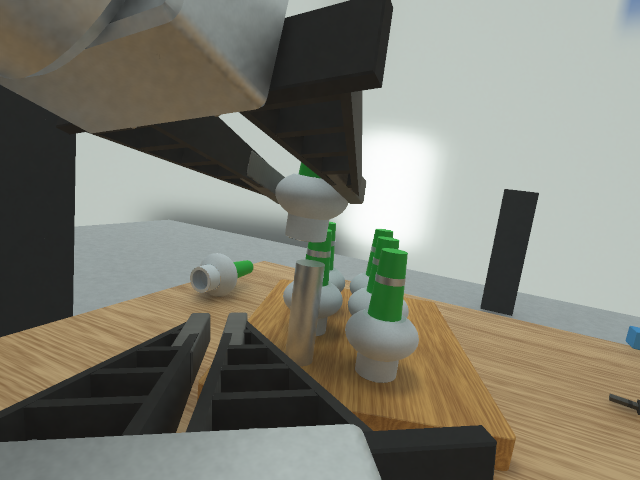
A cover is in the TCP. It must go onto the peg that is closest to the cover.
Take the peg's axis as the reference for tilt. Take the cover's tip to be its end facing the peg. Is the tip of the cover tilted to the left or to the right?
The tip is tilted to the left.
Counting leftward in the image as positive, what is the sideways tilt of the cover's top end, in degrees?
-2°
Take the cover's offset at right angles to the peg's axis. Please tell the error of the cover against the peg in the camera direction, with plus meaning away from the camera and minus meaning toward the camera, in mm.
+6.2 mm
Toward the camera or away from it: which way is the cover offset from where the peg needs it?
Away
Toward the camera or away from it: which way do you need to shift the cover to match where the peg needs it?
Toward
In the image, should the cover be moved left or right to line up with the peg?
Right
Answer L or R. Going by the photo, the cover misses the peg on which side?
L
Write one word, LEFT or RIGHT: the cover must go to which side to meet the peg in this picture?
RIGHT
